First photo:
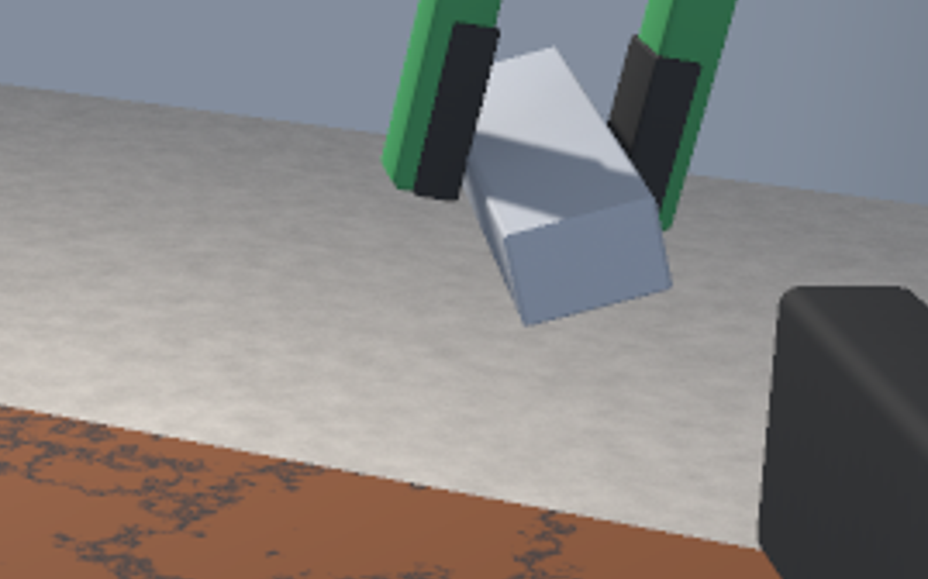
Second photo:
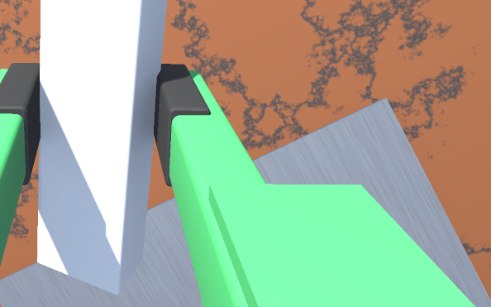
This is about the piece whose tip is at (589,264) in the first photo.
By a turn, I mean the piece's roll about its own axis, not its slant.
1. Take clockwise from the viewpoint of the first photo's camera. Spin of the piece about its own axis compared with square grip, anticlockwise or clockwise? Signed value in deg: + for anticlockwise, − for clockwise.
26.7
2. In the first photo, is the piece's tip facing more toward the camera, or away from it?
toward
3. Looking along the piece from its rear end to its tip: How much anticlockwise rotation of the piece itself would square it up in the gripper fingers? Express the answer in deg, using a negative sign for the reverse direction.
26.7
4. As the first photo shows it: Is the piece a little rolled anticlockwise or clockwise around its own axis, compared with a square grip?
anticlockwise
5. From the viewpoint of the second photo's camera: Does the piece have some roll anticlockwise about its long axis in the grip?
no
